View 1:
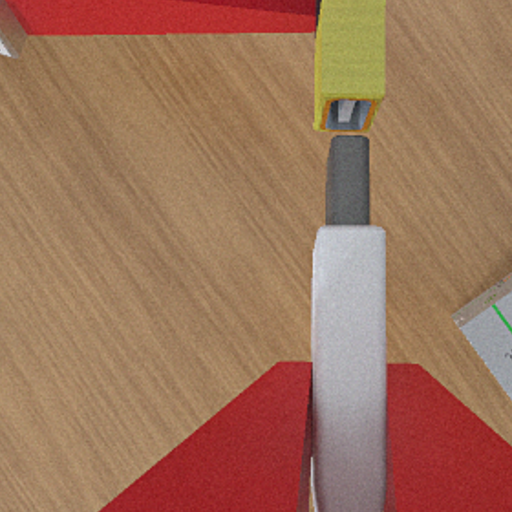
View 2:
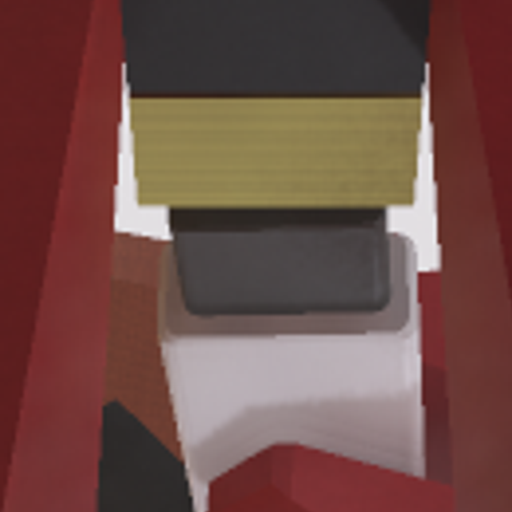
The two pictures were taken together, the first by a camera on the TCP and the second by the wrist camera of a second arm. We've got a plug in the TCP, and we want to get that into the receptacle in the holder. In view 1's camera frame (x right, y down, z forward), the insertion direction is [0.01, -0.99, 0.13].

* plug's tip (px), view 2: [276, 196]
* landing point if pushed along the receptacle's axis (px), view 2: [276, 156]
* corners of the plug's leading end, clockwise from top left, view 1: [331, 134], [370, 135], [360, 167], [325, 167]
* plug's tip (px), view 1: [346, 151]
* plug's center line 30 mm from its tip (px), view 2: [301, 404]

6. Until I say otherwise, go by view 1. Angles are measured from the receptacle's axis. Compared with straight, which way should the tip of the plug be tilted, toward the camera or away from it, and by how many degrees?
Toward the camera, 4°

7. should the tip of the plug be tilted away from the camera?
no

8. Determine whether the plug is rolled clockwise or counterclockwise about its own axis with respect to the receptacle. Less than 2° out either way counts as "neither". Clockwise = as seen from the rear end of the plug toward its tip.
neither

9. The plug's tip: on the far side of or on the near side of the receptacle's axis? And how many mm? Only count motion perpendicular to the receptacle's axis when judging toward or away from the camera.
near side, 0.1 mm
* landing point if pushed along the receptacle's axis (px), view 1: [347, 115]
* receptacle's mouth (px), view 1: [347, 115]
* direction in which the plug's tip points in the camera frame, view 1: [0.01, -0.98, 0.20]
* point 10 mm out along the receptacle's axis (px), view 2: [275, 236]
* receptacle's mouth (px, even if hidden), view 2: [275, 156]
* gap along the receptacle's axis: 4.8 mm
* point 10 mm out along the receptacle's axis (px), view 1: [346, 191]

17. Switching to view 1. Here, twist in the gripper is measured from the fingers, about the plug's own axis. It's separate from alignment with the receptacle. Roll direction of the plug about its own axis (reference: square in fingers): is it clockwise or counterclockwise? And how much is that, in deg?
clockwise, 4°
